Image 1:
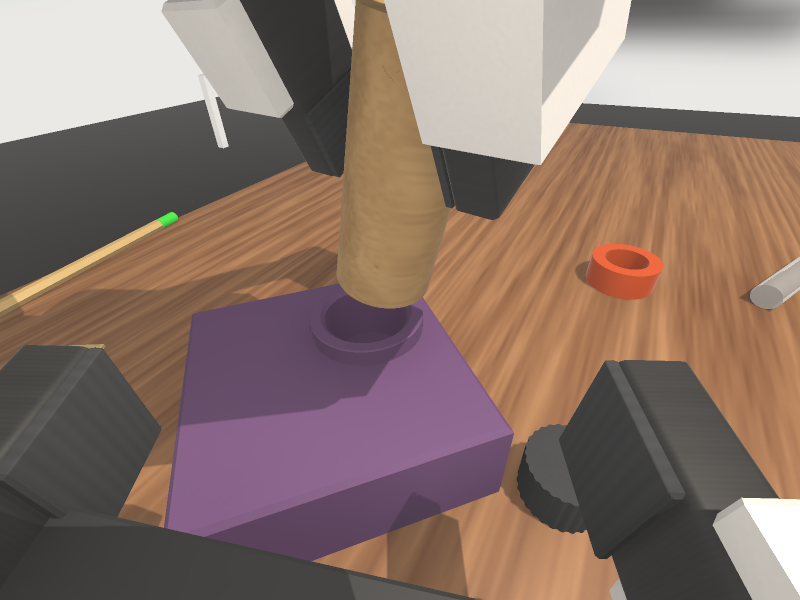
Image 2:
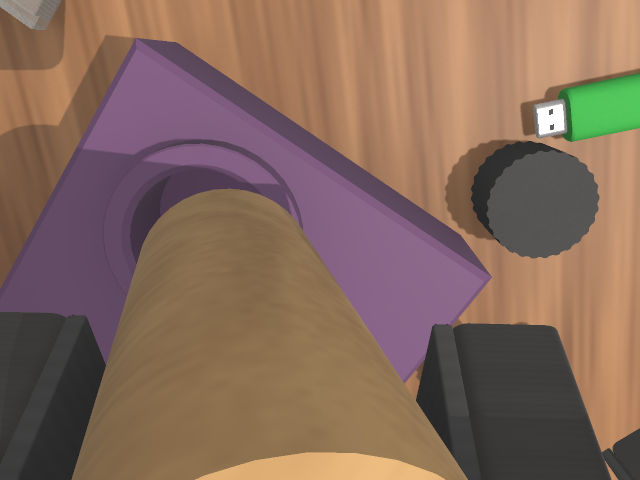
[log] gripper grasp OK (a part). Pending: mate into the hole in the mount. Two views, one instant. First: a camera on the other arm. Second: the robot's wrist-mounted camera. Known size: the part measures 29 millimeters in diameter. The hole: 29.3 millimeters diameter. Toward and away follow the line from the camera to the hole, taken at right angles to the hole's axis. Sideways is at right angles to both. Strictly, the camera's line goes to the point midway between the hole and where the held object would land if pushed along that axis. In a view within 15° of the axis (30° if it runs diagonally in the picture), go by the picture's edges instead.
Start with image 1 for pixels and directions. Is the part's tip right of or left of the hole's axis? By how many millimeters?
Right, 6.5 mm

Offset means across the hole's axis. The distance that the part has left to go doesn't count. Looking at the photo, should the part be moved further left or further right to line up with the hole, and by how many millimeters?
Further left, 6.5 mm

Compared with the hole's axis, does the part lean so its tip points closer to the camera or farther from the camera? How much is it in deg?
Farther, 7.9°

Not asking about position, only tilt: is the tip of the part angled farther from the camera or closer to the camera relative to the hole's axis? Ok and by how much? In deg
Farther, 7.9°

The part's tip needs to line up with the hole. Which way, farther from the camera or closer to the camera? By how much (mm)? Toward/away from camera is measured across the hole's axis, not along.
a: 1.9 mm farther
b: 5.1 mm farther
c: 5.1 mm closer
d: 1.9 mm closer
b

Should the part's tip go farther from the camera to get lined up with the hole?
Yes

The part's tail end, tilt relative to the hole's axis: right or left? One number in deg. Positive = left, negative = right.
-9.9

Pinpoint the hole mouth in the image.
[366, 311]

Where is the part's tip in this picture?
[383, 275]

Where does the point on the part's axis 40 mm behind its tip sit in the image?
[405, 150]

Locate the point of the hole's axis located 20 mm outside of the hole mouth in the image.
[361, 262]

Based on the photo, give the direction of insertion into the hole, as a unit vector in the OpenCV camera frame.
[0.03, 0.80, 0.60]

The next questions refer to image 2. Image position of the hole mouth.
[201, 244]

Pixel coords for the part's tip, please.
[227, 273]

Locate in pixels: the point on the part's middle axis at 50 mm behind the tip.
[258, 468]

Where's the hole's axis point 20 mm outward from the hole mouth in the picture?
[176, 281]

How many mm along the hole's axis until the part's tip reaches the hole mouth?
17.9 mm

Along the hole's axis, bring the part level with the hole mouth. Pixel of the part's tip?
[243, 241]

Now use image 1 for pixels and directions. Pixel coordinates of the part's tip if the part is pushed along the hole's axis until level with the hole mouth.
[385, 319]

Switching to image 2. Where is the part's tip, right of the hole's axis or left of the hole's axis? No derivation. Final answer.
Right

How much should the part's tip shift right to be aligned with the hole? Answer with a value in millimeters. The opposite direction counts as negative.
-6.7

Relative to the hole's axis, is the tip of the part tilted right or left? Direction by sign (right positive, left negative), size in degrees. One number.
-10.3

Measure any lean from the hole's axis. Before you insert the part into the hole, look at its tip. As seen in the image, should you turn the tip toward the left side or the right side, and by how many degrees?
The right side, 10.3 degrees
